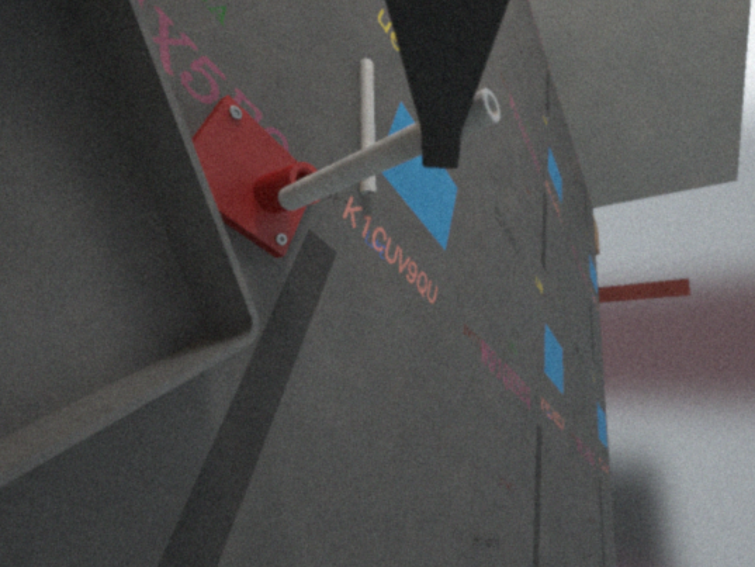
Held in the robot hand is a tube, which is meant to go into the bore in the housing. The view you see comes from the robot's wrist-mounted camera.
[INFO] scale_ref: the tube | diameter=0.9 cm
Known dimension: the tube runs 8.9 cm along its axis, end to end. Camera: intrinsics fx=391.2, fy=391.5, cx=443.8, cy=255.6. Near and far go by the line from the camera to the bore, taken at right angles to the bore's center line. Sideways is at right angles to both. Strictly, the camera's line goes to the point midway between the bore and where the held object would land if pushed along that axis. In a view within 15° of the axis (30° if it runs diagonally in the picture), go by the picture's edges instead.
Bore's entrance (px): (307, 182)
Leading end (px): (289, 199)
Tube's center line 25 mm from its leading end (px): (331, 179)
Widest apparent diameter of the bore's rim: 26 px
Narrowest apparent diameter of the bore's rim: 18 px
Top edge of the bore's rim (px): (302, 170)
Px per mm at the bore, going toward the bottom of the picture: 2.5
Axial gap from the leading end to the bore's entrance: 1.8 mm
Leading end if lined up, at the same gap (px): (310, 181)
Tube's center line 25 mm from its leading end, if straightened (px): (337, 184)
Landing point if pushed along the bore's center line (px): (286, 200)
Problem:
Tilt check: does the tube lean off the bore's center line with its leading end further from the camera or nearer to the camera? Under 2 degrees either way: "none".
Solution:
Further
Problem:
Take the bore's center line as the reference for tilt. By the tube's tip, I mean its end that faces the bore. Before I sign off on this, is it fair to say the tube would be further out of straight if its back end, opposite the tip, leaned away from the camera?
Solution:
No
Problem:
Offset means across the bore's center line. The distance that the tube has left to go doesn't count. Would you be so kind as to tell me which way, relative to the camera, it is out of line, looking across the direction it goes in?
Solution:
Toward the camera
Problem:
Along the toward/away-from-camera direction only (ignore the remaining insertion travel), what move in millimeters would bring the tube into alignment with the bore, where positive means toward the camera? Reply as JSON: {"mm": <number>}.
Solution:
{"mm": -14.4}
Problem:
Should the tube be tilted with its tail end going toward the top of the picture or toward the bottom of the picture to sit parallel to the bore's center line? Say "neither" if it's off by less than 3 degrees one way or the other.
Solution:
Down
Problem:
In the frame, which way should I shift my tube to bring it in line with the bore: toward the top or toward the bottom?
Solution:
top
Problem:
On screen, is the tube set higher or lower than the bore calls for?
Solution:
lower
